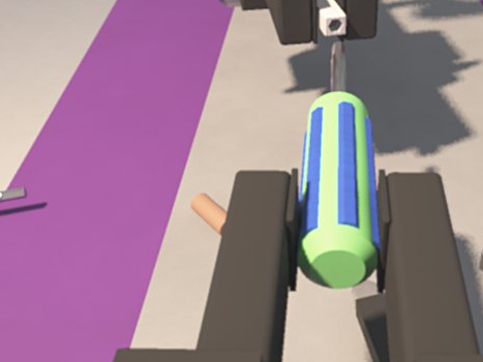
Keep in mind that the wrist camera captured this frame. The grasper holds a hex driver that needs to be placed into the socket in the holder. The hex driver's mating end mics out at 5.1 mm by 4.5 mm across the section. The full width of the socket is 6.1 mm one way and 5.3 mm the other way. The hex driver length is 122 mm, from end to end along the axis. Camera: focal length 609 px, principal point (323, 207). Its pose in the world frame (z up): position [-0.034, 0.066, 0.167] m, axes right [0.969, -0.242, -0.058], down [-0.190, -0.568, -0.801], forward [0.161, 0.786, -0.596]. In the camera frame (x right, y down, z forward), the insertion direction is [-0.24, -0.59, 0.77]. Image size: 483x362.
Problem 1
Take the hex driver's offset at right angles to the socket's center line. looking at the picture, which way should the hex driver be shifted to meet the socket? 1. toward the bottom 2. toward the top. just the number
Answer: 2
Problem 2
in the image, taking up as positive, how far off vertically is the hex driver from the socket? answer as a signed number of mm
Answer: -5.0 mm
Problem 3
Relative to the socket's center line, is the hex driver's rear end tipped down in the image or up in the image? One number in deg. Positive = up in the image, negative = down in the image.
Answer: -1.5
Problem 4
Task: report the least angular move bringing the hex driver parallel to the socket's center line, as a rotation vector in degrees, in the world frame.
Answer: [-1, 0, 15]
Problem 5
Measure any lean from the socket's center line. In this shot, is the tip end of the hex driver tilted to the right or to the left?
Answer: It's tilted to the right.
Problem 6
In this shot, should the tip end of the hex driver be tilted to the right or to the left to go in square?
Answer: It should be tilted to the left.
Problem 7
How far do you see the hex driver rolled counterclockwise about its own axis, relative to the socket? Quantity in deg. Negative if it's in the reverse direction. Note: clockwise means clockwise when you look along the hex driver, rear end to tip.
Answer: 7.4
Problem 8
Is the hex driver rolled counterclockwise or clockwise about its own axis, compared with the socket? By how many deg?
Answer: Counterclockwise, 7.4°
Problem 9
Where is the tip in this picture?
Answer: (338, 47)
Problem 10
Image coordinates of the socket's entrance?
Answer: (335, 25)
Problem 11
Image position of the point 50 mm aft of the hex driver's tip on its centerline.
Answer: (338, 112)
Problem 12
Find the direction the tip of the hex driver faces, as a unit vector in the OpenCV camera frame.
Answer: [0.02, -0.63, 0.78]
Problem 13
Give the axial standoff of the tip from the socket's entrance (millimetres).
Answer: 9.1 mm
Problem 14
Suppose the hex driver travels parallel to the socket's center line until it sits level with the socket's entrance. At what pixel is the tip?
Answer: (332, 38)
